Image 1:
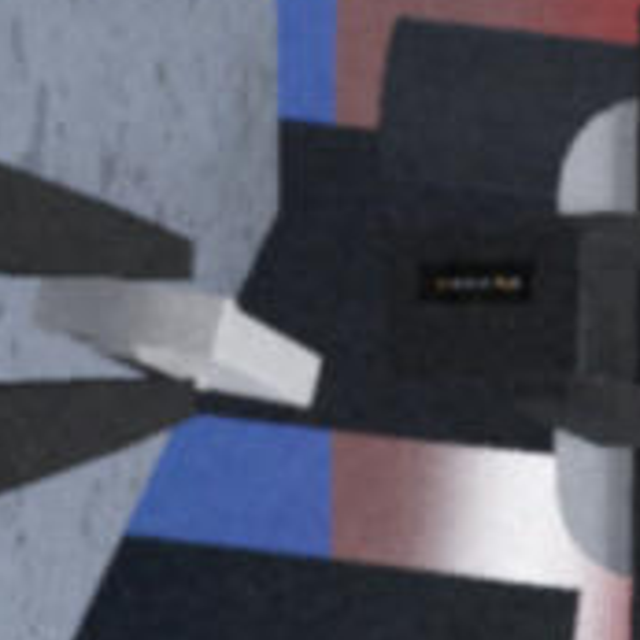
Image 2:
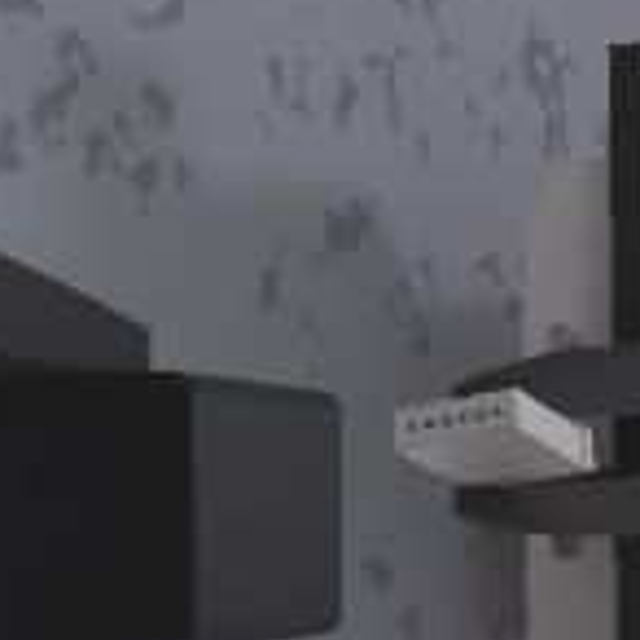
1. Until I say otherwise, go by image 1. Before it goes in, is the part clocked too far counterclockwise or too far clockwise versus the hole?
clockwise
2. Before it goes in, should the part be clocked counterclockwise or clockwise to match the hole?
counterclockwise
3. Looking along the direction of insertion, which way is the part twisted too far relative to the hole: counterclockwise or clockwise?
clockwise
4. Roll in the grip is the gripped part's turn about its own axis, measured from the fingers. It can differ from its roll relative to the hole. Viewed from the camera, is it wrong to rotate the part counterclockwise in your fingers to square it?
No
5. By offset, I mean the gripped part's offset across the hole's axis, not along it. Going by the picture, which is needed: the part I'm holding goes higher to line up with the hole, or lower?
higher
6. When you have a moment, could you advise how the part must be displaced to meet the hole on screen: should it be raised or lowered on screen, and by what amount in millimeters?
Raised, 13 mm
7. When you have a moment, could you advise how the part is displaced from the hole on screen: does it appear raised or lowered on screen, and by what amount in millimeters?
Lowered, 13 mm
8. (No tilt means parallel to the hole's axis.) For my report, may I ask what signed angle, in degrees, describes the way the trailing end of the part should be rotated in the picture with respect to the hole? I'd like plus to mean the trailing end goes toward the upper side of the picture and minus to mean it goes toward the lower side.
-10.5°
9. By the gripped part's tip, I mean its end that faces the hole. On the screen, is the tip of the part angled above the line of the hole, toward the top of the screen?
No
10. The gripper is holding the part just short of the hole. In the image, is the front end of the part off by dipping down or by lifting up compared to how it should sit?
down
